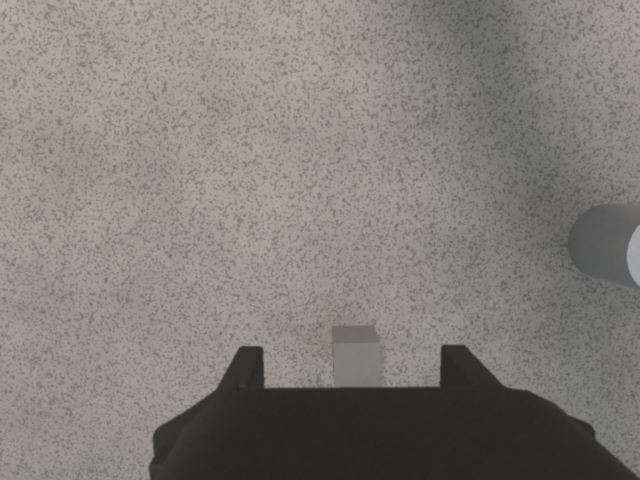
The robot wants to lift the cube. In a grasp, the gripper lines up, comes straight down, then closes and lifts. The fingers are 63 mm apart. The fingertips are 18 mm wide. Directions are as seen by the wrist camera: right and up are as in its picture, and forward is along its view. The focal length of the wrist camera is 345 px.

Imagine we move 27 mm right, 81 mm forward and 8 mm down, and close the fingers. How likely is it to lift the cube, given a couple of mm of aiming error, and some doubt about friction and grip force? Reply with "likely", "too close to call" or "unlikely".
unlikely
